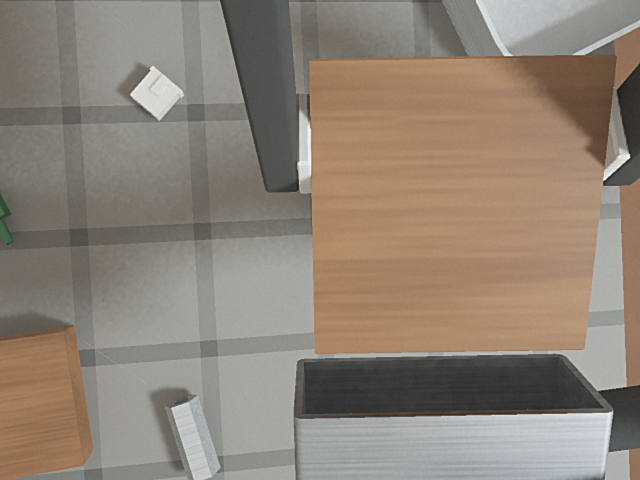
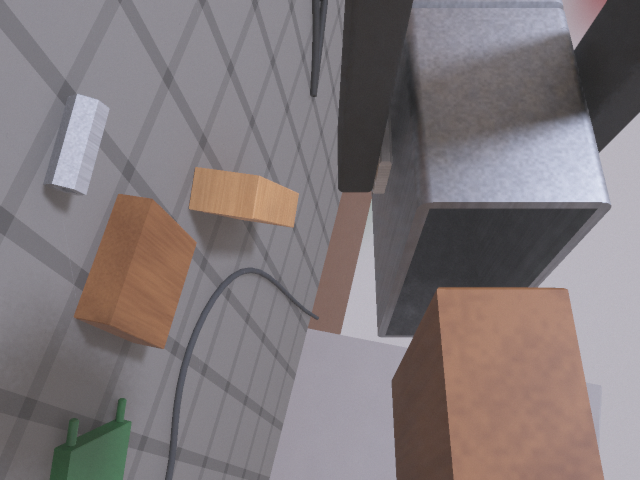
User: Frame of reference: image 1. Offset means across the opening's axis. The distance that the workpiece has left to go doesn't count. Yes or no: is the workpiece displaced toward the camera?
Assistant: No

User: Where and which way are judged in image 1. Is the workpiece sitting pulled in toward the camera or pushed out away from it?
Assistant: Pushed out away from the camera, 2.2 mm.
